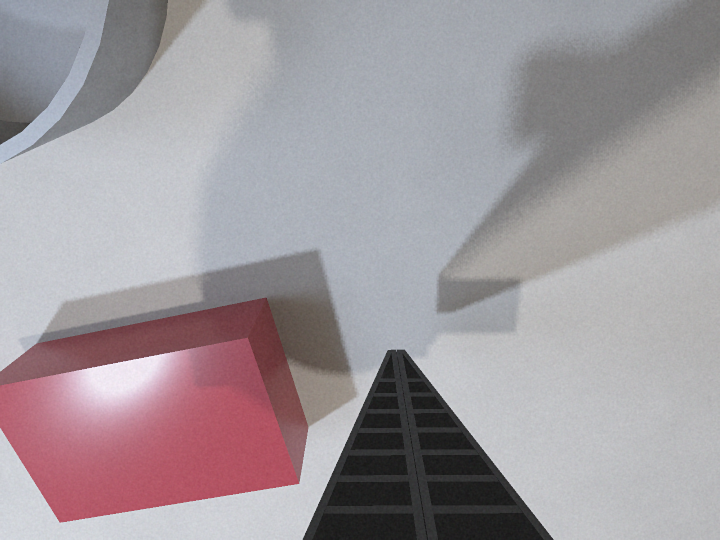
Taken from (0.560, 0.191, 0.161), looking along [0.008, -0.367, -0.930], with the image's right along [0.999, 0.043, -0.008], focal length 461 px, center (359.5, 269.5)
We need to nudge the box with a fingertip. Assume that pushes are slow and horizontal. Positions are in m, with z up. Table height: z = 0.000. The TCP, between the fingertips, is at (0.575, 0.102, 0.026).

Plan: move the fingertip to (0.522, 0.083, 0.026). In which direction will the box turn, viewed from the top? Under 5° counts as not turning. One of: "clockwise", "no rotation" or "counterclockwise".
no rotation

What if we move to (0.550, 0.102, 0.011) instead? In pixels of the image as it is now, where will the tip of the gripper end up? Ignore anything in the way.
(326, 343)
